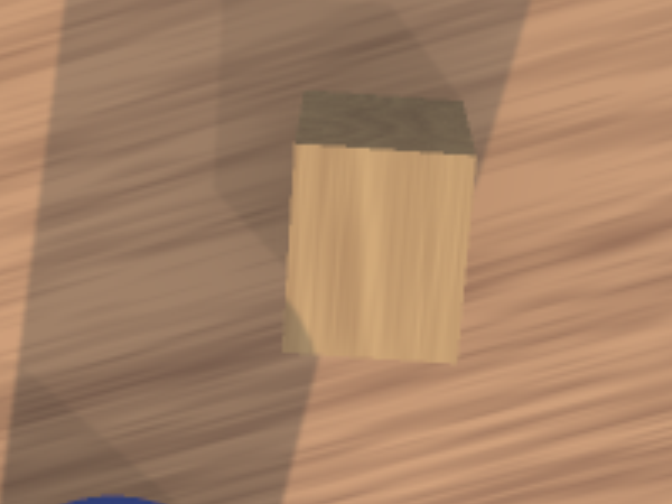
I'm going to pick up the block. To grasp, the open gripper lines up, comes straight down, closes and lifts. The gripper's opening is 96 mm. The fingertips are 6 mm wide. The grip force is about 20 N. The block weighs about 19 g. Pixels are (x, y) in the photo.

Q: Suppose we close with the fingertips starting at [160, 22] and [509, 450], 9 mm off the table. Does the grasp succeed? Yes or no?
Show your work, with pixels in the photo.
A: Way in: clear.
The fingers overlap it by 25 mm from their tips.
They meet a corner or a slope.
That's too steep for friction to hold.
Answer: No
